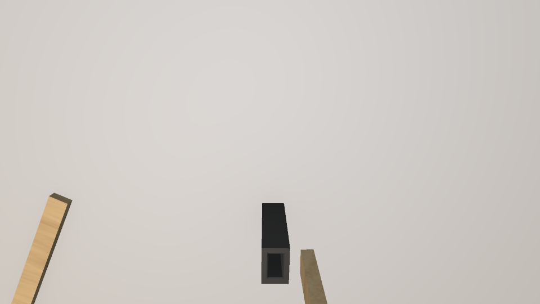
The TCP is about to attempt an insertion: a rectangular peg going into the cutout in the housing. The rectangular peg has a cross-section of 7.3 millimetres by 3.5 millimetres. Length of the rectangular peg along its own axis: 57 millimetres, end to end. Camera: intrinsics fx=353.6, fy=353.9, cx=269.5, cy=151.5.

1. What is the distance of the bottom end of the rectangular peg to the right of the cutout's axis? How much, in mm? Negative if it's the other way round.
9.2

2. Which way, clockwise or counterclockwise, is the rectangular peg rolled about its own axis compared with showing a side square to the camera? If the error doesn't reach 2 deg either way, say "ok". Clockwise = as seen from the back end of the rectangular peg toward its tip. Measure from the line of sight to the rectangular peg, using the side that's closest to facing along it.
clockwise

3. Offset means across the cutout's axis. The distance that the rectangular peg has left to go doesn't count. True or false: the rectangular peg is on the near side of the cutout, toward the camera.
True

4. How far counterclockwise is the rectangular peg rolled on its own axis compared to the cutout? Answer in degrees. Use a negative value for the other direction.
1

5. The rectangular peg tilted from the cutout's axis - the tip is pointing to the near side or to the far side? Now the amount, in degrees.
0 deg

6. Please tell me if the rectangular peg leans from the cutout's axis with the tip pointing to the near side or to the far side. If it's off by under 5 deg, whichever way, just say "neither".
neither

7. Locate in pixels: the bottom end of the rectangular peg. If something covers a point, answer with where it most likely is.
[306, 261]

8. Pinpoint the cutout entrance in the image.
[275, 266]

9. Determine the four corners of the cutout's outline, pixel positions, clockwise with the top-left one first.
[268, 254], [283, 254], [282, 278], [267, 277]

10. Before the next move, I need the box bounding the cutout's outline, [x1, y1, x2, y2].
[267, 254, 283, 278]

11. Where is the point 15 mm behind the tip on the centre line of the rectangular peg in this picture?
[314, 297]

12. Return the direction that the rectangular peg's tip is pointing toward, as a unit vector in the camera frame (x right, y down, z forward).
[-0.02, -0.26, 0.96]

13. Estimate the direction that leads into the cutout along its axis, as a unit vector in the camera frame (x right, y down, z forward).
[-0.02, -0.26, 0.96]

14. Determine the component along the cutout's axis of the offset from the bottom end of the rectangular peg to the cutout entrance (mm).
10.3 mm

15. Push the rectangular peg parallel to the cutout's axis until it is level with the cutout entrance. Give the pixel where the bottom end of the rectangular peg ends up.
[302, 242]

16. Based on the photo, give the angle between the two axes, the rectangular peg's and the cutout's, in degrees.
0 deg
